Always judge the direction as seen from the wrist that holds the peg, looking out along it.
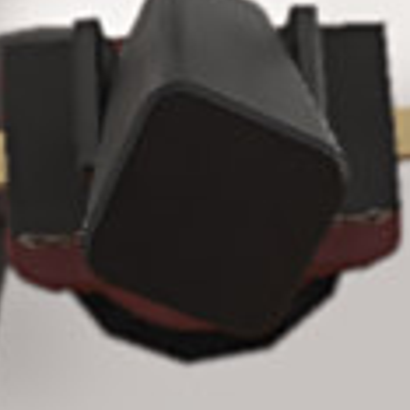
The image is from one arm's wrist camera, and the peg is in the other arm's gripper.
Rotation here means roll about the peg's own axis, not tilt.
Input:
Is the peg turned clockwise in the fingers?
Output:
No
